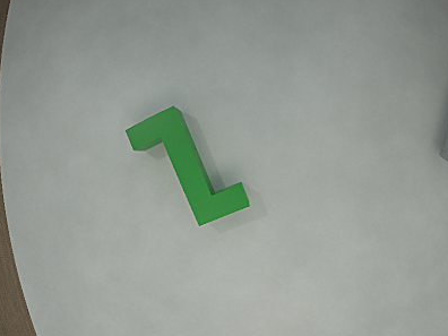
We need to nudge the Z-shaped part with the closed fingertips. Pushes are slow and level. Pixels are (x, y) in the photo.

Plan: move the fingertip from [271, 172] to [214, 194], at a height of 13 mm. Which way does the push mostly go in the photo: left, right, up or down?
left

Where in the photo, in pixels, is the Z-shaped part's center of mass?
[188, 165]

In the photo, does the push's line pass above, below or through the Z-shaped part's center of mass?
Below it

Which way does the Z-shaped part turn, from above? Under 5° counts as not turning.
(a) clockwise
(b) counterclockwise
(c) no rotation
a
